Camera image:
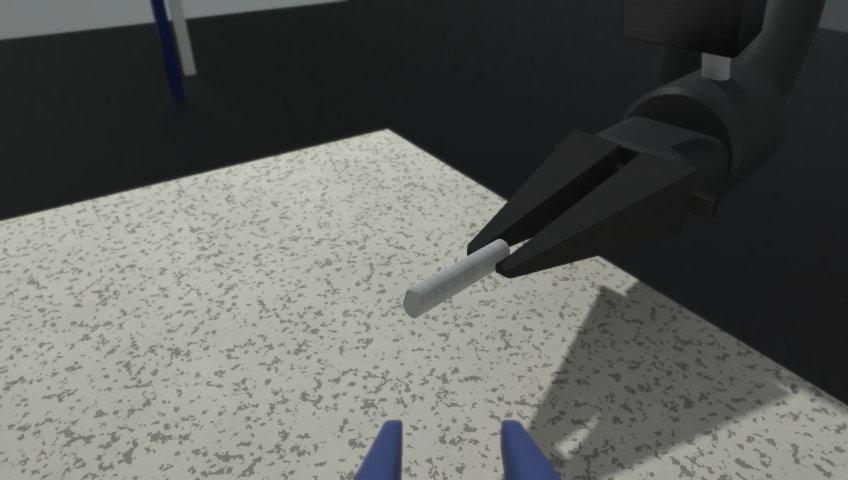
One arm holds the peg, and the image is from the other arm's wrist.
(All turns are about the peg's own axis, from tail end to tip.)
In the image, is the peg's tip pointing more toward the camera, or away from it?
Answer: Toward

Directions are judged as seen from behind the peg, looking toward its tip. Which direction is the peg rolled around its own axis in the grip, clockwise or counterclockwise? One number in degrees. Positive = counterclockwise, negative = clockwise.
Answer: 18
